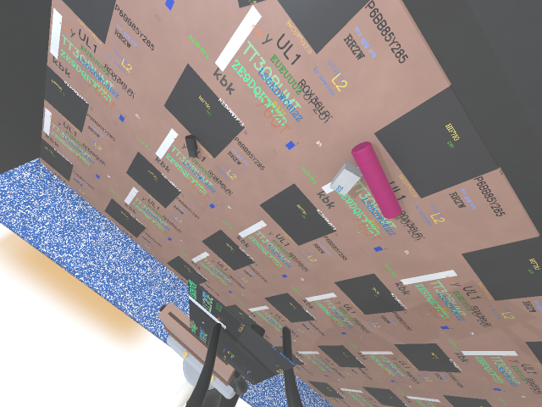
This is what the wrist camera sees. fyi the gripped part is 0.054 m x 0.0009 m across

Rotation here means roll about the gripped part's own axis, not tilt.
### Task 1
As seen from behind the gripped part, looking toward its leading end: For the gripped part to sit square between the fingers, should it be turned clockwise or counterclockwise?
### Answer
counterclockwise

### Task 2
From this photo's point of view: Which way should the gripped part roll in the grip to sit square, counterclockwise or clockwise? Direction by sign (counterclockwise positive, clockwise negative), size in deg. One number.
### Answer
+32

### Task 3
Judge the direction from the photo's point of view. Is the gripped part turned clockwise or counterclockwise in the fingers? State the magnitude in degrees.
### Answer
clockwise, 32 degrees

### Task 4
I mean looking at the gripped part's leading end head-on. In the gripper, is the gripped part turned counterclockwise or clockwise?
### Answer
counterclockwise
